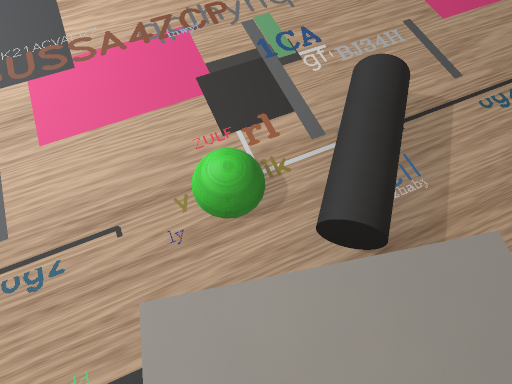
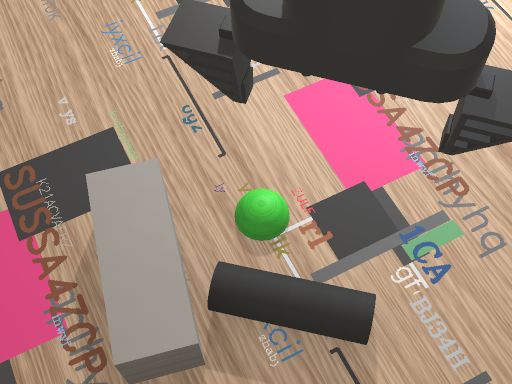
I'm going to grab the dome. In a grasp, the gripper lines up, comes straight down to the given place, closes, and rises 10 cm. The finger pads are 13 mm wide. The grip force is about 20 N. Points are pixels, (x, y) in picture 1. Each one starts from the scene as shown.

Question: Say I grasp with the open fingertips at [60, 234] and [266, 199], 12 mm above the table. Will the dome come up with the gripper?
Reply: No.

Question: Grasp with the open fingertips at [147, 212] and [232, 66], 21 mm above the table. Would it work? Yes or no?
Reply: No
